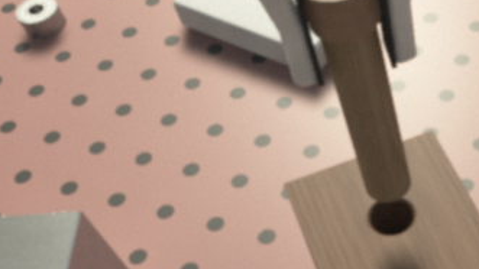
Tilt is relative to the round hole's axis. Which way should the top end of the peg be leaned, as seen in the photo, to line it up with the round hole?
Right
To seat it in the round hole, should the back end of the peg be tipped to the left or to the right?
right
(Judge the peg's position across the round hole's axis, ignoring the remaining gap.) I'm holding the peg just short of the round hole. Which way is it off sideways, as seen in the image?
Right.
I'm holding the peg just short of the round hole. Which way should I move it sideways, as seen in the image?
Left.
